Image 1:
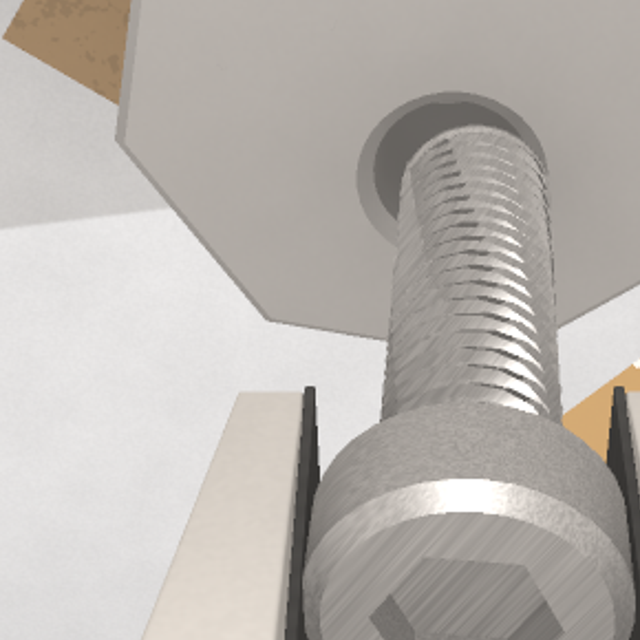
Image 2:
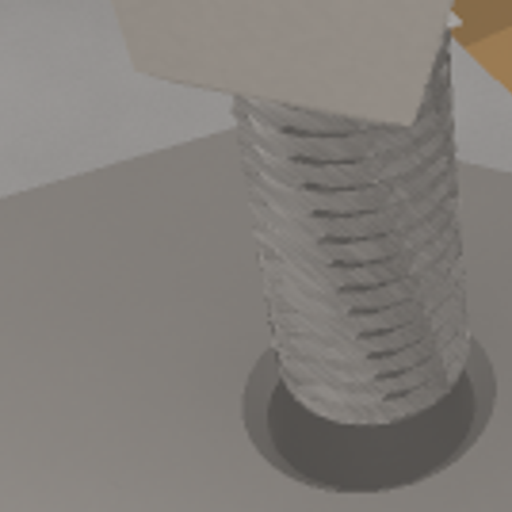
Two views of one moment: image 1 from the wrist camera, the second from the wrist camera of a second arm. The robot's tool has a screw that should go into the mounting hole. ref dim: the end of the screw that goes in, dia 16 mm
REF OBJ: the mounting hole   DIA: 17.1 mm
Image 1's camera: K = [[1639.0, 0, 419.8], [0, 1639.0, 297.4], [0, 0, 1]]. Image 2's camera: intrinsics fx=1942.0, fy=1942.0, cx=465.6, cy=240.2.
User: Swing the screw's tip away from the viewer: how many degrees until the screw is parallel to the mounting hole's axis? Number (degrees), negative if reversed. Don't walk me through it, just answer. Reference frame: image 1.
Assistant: +2

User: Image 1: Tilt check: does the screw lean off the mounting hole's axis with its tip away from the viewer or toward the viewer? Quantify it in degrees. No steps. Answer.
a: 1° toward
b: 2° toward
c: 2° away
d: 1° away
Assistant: b

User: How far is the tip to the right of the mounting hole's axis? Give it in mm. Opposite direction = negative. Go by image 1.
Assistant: +2.5

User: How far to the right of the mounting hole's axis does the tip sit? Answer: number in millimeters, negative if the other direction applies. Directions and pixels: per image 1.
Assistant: +2.5

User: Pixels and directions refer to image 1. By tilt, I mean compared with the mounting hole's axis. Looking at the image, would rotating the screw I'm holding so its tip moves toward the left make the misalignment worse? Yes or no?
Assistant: No

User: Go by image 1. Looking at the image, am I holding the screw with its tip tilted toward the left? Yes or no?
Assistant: No
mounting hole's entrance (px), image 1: (452, 179)
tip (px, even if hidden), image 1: (475, 187)
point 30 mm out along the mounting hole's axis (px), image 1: (457, 328)
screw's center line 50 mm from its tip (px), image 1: (469, 488)
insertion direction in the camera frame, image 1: [0.00, -0.52, 0.86]
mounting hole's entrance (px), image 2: (369, 393)
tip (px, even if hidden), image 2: (372, 354)
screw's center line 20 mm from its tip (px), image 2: (352, 178)
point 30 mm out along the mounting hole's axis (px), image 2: (327, 108)
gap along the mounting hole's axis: 2.0 mm
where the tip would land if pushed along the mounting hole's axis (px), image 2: (375, 370)
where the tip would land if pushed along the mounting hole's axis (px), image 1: (475, 179)
